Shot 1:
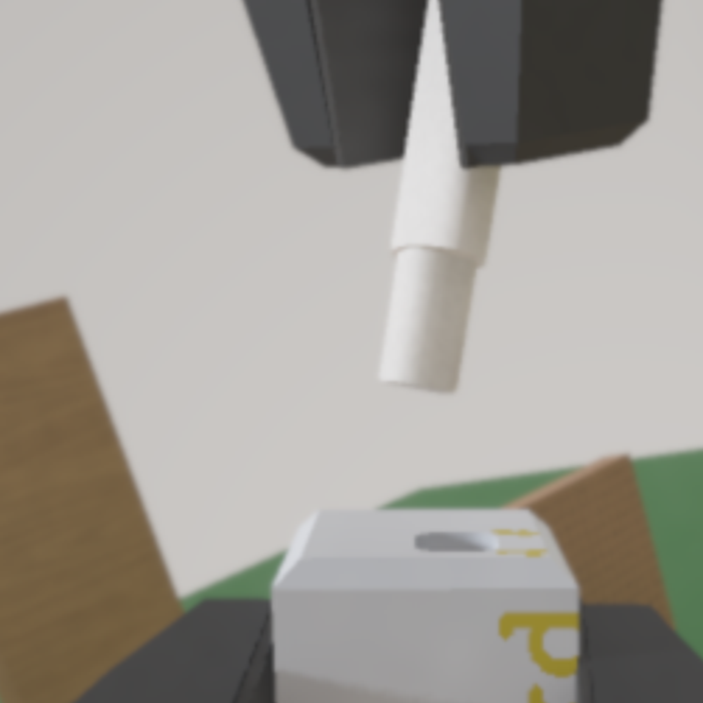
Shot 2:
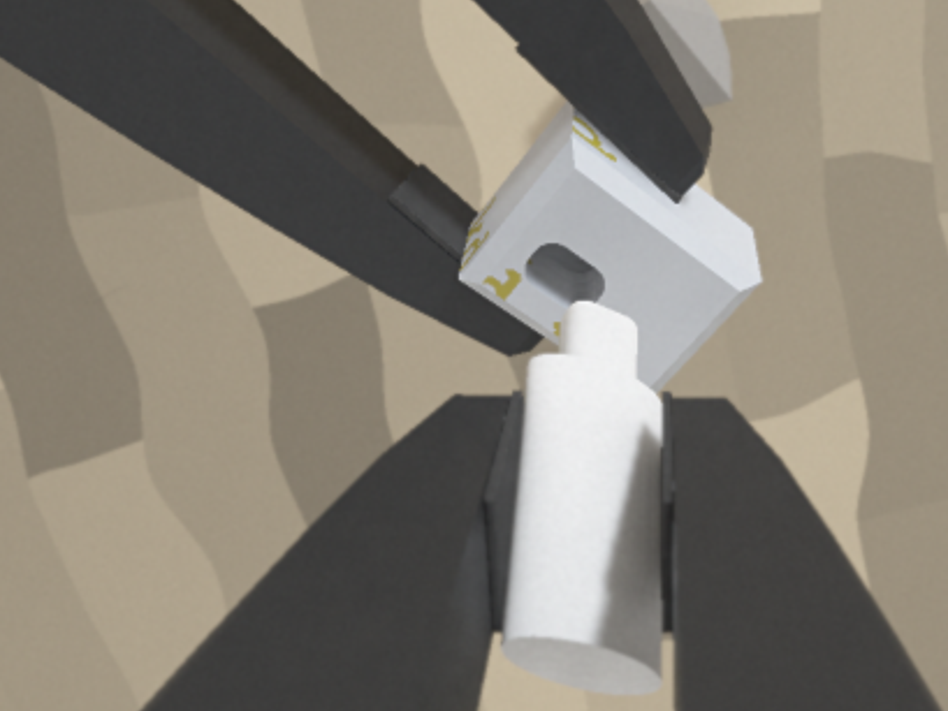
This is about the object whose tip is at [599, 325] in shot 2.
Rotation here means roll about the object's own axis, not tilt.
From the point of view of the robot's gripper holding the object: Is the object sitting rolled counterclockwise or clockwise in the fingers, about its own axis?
clockwise
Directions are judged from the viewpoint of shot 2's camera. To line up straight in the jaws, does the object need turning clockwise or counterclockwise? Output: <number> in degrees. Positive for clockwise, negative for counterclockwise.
-28
